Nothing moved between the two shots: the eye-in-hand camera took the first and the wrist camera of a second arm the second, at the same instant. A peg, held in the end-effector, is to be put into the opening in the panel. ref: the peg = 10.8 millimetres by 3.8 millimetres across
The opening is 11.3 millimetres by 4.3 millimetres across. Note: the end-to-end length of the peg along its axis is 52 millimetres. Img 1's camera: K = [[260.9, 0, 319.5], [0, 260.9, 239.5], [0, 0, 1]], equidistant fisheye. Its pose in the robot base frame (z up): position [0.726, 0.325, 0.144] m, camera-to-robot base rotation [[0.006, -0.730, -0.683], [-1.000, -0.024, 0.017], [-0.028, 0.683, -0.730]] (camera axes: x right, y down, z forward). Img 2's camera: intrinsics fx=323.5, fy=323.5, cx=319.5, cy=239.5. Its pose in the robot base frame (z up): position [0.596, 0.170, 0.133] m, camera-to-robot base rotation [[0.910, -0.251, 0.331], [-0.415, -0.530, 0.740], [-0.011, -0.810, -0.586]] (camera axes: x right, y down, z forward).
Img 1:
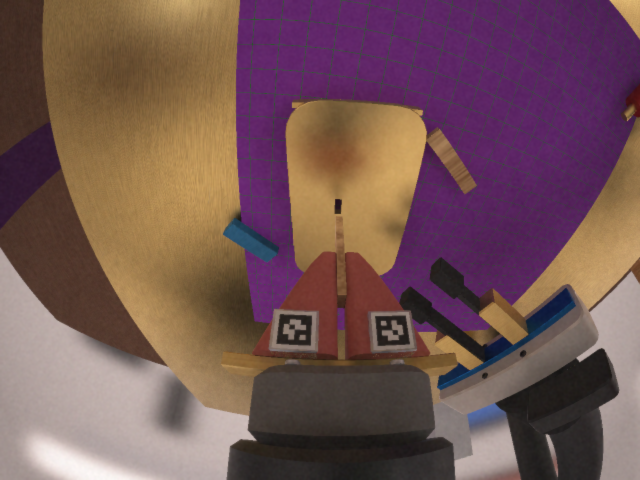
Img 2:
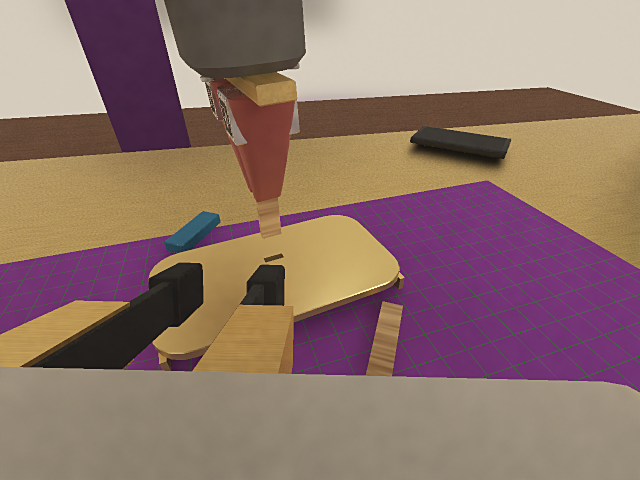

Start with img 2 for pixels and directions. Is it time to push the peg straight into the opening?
Yes. It's lined up and straight, so push it straight in.

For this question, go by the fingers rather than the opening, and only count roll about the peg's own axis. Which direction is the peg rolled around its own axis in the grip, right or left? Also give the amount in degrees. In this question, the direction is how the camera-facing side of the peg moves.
0.0°
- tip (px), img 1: (338, 223)
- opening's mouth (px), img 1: (338, 206)
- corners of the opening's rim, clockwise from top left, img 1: (335, 199), (342, 199), (341, 214), (334, 213)
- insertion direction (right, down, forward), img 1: [0.03, -0.68, 0.73]
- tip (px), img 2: (271, 234)
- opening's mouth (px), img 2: (273, 257)
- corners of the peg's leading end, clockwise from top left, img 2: (260, 235), (279, 230), (281, 234), (262, 239)
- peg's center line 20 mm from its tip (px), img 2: (267, 203)
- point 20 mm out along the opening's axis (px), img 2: (270, 229)
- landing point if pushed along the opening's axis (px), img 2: (273, 257)
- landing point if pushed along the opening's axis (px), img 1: (337, 206)
